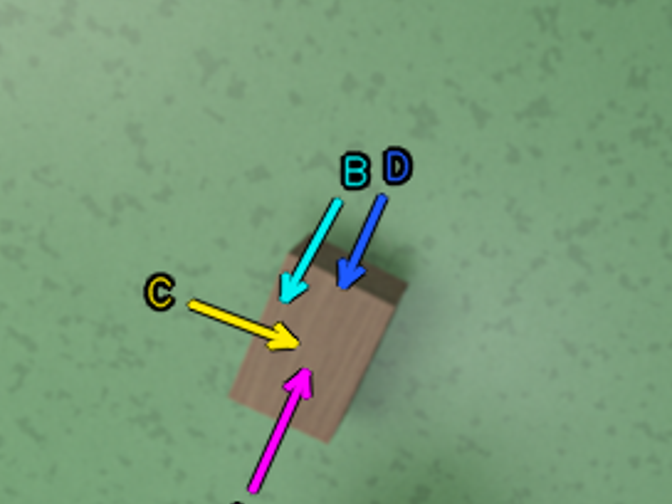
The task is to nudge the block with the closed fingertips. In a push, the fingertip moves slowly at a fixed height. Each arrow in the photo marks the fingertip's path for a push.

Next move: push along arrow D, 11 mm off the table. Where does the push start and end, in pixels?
From (382, 198) to (343, 284)

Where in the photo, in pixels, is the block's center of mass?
(319, 340)

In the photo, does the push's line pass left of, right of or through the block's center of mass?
Through it

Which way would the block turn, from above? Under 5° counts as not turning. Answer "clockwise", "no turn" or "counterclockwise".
no turn
